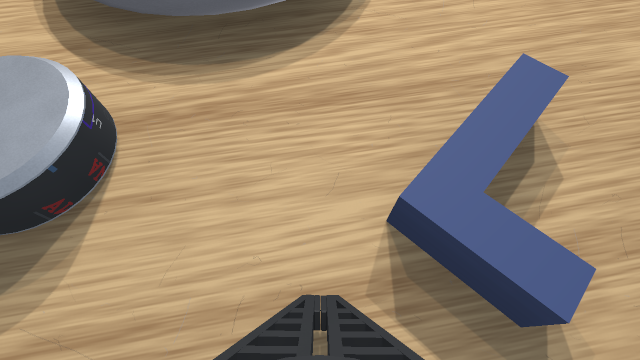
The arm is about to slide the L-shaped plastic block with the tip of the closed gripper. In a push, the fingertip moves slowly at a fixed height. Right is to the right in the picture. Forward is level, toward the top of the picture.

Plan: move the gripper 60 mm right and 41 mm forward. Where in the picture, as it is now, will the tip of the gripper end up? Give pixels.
[450, 210]

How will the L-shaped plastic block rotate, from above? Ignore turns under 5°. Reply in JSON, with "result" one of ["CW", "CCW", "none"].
{"result": "none"}
